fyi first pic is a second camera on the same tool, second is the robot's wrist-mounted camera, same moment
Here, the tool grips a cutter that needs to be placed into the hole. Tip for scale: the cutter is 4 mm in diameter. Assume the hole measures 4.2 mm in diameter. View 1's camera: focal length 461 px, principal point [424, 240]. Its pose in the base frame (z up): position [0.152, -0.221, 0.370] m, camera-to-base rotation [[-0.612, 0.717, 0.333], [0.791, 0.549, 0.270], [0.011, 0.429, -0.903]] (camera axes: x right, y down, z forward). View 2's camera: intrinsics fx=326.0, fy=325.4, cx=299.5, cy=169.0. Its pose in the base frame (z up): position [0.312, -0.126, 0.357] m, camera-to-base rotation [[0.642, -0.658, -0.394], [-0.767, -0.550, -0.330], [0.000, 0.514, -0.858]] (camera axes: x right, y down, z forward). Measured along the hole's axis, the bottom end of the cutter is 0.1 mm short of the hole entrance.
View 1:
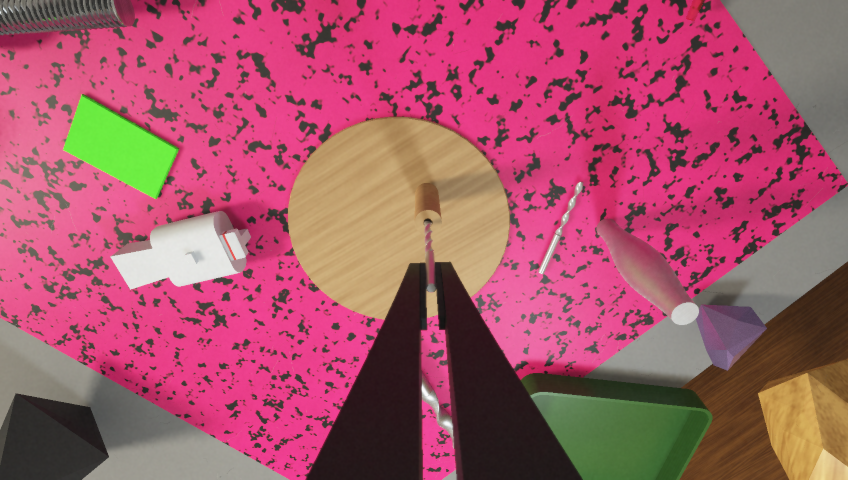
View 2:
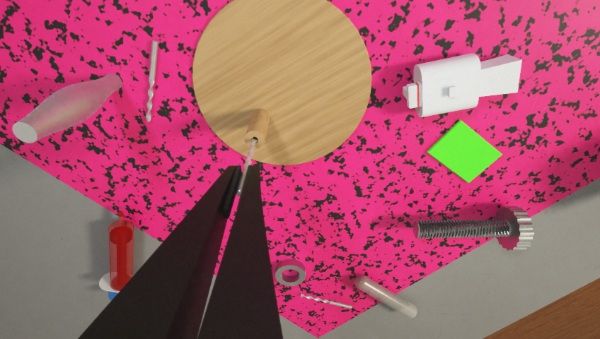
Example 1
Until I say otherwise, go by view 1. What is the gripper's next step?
It's lined up and straight, so push it straight in.
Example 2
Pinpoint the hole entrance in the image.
[428, 222]
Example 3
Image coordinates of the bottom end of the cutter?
[428, 222]
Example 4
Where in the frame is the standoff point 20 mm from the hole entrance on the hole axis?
[429, 240]
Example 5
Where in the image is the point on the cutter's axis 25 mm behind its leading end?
[429, 245]
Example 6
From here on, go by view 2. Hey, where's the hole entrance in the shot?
[254, 140]
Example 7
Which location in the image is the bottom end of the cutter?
[254, 140]
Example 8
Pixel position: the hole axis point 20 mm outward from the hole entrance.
[250, 154]
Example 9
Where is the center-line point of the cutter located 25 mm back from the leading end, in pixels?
[249, 158]
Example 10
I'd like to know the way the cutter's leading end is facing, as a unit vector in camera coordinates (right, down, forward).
[0.00, -0.51, 0.86]
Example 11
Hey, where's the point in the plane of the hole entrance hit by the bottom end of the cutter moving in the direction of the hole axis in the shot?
[254, 140]
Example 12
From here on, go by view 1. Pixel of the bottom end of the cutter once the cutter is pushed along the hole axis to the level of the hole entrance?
[428, 222]
